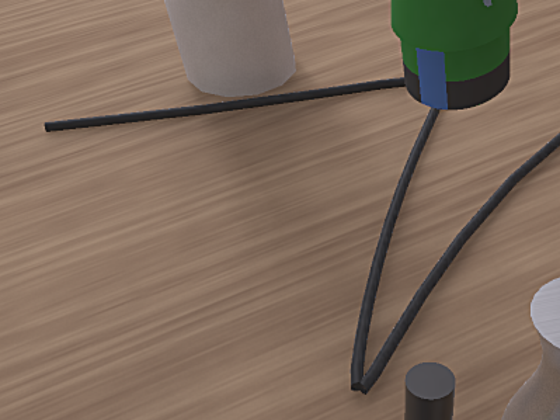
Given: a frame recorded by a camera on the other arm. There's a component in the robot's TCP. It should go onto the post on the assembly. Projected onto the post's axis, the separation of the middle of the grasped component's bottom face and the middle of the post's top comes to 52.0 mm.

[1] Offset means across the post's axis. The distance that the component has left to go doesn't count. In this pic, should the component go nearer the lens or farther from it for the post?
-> Nearer
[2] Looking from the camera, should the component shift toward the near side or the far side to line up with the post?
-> Near side
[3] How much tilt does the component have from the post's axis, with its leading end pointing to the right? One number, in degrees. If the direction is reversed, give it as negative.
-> 6
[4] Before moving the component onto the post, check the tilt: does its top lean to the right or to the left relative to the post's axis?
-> left
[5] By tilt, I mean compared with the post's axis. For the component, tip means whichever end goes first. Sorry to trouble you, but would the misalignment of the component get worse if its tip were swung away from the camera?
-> Yes
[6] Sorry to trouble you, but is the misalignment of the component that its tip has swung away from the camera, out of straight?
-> Yes
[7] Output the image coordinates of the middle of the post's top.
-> [430, 380]
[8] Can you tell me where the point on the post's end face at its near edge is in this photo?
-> [429, 399]
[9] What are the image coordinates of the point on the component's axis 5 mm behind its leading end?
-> [455, 42]
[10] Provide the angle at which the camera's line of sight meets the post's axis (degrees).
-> 42°
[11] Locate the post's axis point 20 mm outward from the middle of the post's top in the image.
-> [434, 287]
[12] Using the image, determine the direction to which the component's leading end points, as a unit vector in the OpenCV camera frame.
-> [0.16, 0.61, 0.77]
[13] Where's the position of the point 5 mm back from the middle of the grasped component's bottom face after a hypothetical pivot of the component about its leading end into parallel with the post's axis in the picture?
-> [459, 39]
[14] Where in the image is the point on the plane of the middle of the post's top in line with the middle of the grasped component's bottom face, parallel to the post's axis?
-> [440, 371]
